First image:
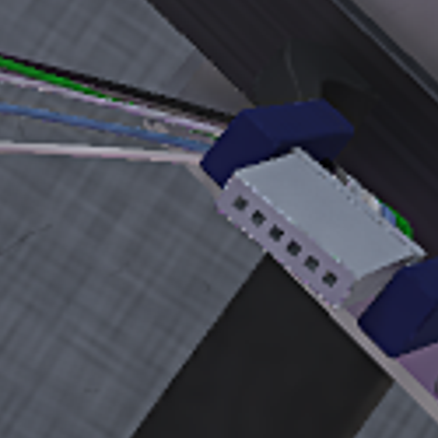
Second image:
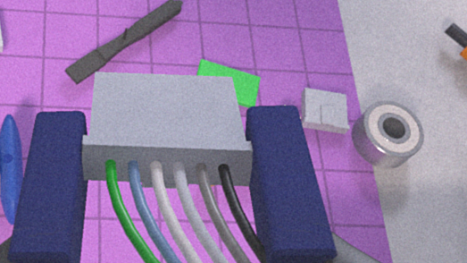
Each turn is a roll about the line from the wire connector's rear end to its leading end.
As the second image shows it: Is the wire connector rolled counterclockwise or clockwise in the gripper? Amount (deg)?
5° clockwise

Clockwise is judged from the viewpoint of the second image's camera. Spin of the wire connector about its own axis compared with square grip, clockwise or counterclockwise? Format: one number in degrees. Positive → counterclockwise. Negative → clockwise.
-5

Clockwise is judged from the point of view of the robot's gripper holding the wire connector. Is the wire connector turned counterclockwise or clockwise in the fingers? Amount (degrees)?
5° clockwise
